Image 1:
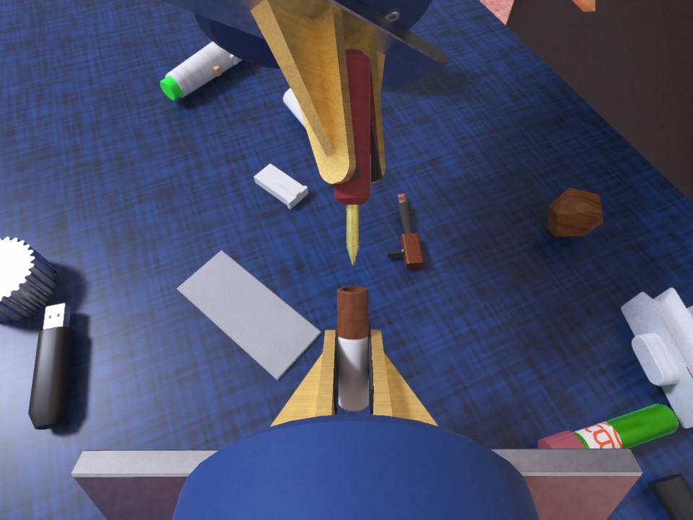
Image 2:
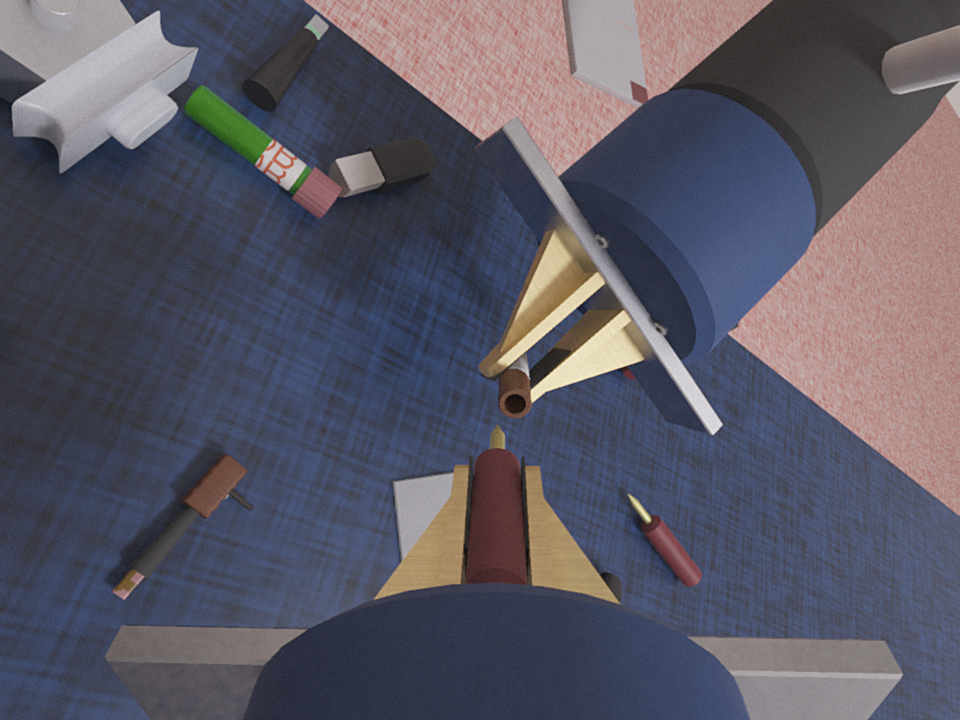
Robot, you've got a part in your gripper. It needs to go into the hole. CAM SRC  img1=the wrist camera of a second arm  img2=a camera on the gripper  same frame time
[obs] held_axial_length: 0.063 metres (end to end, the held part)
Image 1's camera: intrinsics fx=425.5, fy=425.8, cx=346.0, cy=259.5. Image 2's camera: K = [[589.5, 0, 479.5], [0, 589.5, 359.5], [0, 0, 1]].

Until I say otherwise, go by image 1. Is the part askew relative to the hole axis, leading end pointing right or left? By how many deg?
0 degrees
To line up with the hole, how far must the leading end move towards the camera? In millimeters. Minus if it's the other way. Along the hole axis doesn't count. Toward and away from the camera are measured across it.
6
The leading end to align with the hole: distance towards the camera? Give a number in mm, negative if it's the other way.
6
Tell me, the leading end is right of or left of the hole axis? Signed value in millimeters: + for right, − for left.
0
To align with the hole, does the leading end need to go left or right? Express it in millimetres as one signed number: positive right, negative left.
0
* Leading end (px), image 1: (353, 265)
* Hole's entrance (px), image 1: (352, 289)
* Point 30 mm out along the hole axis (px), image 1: (351, 188)
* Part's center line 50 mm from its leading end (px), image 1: (351, 98)
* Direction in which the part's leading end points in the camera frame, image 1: [0.01, 0.99, 0.15]
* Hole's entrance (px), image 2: (515, 403)
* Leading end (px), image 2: (497, 425)
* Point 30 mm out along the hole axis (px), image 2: (518, 462)
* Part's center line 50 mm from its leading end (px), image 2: (496, 551)
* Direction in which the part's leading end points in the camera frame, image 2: [0.03, -0.39, 0.92]
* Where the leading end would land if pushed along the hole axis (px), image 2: (497, 414)
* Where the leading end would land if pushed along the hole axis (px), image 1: (353, 285)
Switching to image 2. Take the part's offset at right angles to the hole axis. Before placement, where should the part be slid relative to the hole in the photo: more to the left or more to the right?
It should be slid more to the right.
